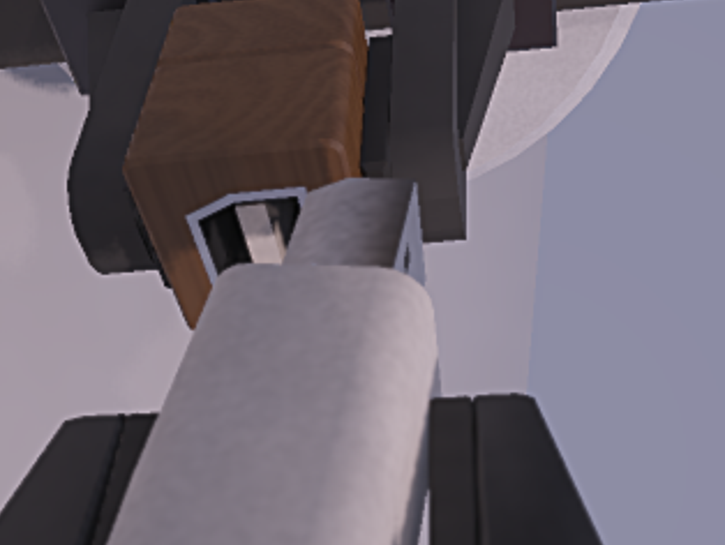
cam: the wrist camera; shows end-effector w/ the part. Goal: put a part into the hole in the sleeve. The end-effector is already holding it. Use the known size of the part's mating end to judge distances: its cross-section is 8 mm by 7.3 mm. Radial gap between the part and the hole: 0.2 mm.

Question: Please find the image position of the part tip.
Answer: (368, 227)

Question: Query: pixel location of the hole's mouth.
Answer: (259, 247)

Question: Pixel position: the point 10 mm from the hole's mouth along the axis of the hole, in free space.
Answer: (244, 338)

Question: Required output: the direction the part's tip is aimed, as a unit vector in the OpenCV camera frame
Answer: [0.08, -0.75, 0.66]

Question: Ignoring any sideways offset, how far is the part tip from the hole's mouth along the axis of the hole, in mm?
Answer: 5.5 mm

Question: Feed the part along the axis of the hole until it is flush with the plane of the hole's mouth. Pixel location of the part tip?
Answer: (370, 180)

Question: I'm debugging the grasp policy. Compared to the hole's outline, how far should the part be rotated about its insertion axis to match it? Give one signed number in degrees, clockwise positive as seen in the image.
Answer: -3.1°

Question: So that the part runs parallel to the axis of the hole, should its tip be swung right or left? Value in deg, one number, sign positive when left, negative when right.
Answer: 7.5

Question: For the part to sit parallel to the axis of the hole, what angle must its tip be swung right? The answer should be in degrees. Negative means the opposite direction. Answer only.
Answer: -7.5

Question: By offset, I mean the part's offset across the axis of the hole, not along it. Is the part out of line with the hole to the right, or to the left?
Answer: right

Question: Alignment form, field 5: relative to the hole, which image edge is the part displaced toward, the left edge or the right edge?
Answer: Right edge

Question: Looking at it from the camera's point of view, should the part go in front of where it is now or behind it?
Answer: behind

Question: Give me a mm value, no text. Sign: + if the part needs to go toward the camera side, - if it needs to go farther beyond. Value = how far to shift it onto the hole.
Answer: -7.5
